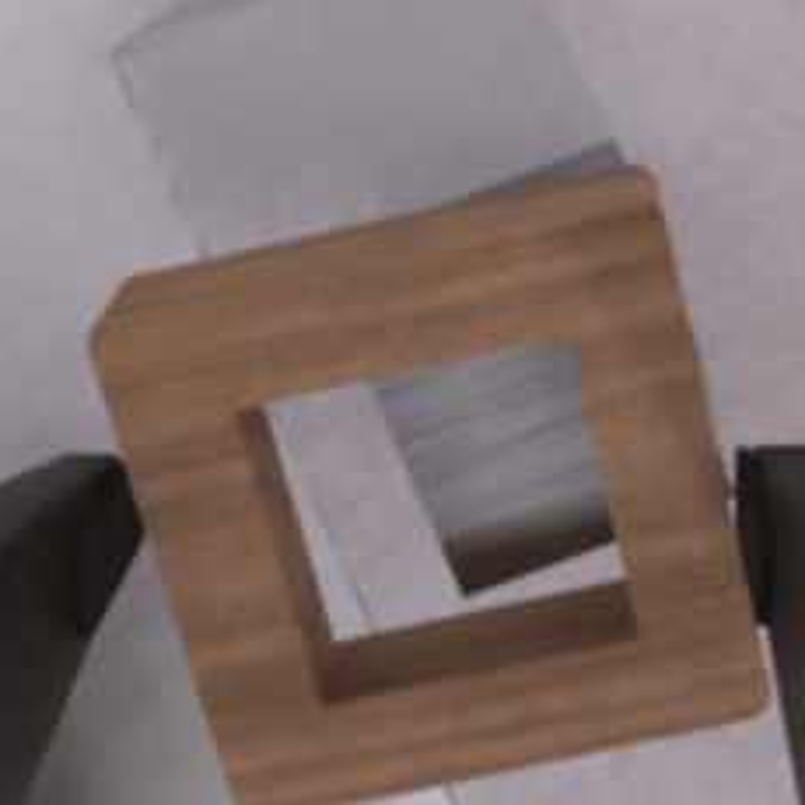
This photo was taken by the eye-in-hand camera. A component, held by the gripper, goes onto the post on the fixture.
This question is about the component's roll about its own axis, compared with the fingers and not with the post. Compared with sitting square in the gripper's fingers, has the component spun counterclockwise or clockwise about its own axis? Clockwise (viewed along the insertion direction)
Counterclockwise
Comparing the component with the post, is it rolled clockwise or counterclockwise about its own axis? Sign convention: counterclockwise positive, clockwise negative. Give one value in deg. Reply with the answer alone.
-8.5
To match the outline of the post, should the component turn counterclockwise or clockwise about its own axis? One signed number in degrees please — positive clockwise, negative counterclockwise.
-8.5
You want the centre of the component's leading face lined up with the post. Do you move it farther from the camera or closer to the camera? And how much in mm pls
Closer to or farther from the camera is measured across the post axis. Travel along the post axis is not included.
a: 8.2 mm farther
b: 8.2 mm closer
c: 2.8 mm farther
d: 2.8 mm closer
d
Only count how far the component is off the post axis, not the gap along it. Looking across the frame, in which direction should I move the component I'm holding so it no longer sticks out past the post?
To the right.
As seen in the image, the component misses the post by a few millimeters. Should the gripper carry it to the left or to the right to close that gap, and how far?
To the right, 6.3 mm
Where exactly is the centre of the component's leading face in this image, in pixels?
(446, 470)
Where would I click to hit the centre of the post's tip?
(545, 419)
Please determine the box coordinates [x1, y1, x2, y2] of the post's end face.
[348, 230, 736, 599]
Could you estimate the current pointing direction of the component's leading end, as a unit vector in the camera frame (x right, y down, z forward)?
[-0.04, -0.31, 0.95]
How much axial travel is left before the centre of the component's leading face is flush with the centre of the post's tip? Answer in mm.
3.4 mm
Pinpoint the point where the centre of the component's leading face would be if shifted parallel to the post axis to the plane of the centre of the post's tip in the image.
(449, 453)
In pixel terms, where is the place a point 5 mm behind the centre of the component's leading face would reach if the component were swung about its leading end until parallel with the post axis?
(443, 498)
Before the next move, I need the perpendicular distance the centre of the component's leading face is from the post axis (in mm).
6.9 mm
